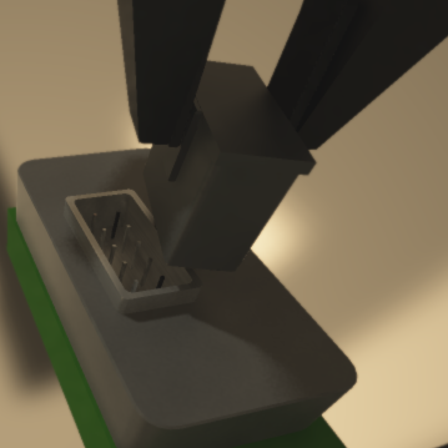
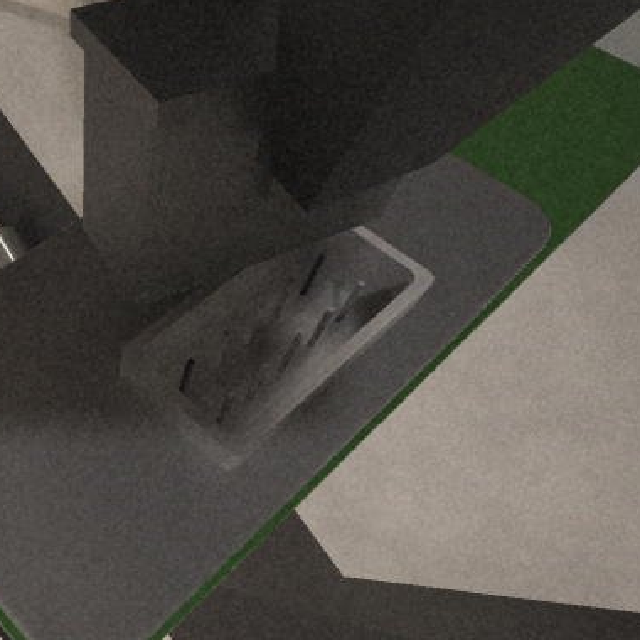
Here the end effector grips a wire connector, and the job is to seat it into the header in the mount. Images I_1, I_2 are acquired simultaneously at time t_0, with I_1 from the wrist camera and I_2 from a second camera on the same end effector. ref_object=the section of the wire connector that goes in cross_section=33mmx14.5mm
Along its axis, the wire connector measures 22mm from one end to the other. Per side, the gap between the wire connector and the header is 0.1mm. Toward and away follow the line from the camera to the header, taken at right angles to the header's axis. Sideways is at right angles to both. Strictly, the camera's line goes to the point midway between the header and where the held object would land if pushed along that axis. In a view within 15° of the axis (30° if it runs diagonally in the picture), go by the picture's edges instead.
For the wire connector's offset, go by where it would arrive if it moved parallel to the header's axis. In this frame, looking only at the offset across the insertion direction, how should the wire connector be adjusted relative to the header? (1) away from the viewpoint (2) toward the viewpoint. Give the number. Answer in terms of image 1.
2
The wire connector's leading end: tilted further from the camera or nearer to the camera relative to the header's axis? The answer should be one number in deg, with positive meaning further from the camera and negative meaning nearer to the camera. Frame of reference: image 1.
0
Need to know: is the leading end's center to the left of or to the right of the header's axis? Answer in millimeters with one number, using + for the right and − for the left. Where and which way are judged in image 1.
10
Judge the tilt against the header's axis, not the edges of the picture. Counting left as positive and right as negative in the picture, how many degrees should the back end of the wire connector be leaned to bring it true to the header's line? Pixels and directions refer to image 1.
4°
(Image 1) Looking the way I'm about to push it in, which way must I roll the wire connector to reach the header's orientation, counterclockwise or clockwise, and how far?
Counterclockwise, 16°.
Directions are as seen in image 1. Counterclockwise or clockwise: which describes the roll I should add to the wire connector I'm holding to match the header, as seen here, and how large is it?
Counterclockwise, 16°.
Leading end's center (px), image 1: (185, 217)
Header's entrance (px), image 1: (128, 237)
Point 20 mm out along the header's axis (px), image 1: (155, 142)
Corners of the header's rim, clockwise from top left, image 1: (72, 199), (129, 192), (194, 282), (127, 293)
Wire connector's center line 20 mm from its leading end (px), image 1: (233, 115)
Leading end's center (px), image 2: (233, 220)
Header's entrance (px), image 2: (283, 312)
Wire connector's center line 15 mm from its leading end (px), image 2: (269, 89)
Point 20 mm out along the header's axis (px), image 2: (356, 164)
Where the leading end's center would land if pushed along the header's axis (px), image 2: (224, 250)
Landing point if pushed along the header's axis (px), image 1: (177, 236)
